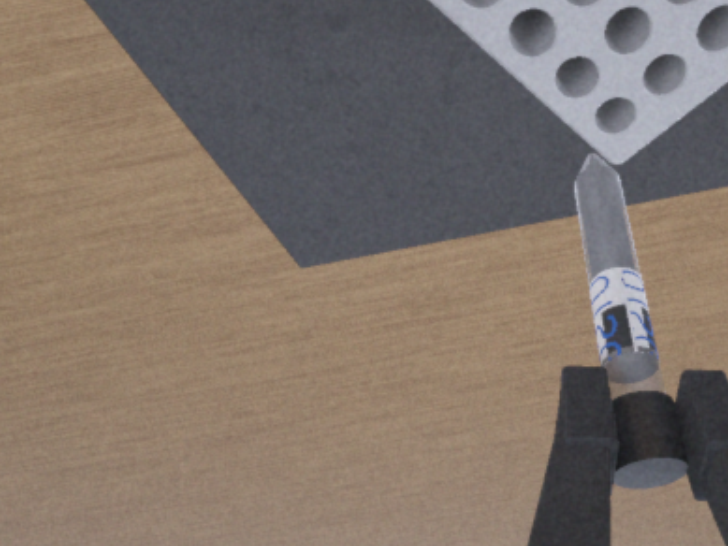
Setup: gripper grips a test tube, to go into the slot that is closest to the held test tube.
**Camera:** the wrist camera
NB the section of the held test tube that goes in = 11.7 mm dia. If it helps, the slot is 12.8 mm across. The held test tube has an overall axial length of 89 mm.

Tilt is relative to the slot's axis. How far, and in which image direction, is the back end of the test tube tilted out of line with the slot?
2° to the left
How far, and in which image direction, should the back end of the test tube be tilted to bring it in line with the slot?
2° to the right
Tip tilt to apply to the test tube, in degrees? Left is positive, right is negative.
+2°
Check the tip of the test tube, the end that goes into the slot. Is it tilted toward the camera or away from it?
Away from it
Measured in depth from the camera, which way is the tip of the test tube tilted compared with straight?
Away from the camera
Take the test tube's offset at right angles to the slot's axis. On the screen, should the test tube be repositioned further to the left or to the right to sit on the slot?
It should be repositioned further to the right.
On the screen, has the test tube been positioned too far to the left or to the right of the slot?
It has been positioned too far to the left.
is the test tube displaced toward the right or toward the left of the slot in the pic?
toward the left
